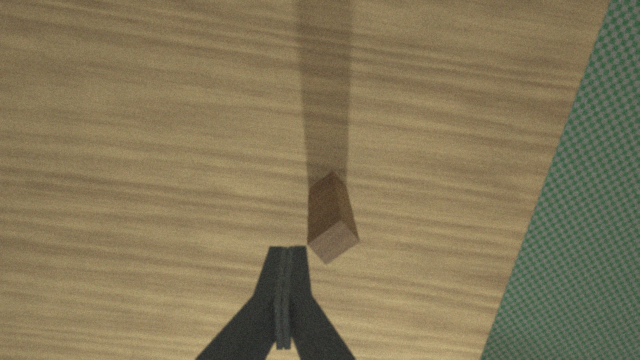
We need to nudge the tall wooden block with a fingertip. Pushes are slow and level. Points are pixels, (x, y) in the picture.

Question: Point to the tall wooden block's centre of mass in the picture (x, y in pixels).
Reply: (329, 210)
